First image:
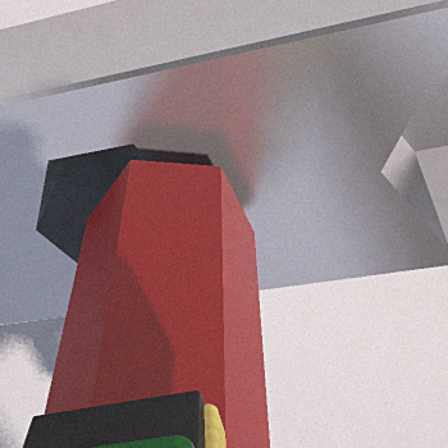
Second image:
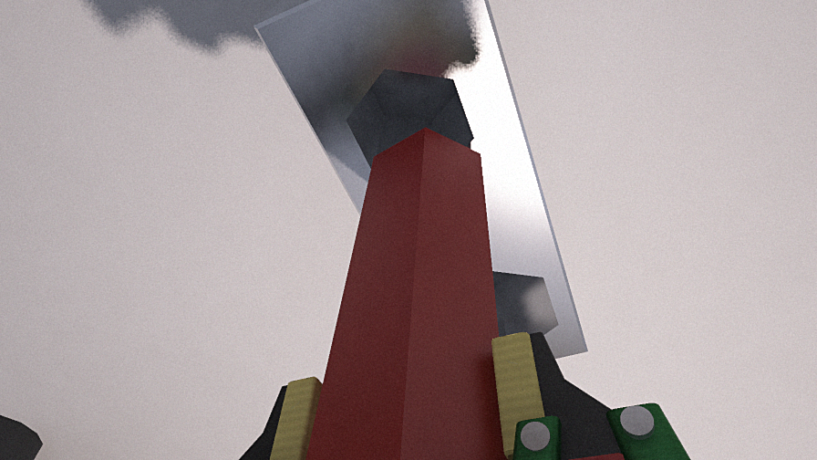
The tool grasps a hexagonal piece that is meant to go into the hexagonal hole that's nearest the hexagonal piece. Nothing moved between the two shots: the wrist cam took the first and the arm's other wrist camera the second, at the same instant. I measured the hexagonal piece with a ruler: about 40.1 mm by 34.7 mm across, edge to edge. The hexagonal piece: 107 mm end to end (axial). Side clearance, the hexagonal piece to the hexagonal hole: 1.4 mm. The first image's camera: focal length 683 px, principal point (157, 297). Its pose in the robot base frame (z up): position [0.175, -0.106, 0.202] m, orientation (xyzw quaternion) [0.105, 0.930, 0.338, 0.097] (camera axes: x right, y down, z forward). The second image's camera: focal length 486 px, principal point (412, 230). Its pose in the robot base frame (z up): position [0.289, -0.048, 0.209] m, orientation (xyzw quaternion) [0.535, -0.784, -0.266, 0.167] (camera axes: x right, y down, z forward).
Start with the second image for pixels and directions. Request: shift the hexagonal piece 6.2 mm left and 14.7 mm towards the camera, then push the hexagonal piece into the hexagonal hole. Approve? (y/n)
No. Tilt the hexagonal piece's rear end 3° towards the camera, pivoting on its tip. Twist it 18° counterclockwise, as seen from its rear end. Then make that move, and slide it straight in.
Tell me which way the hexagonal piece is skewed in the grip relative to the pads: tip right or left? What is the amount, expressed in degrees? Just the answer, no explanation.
right, 1°
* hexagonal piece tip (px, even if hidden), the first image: (171, 222)
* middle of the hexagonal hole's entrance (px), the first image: (113, 216)
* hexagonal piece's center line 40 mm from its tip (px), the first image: (162, 344)
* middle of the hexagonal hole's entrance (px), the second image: (410, 129)
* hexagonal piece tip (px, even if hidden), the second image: (428, 179)
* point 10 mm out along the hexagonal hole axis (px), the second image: (410, 142)
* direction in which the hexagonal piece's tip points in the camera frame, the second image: [0.06, -0.64, 0.77]
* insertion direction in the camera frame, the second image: [0.02, -0.60, 0.80]
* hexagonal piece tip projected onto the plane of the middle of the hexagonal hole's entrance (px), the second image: (428, 168)
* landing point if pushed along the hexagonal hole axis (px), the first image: (173, 206)
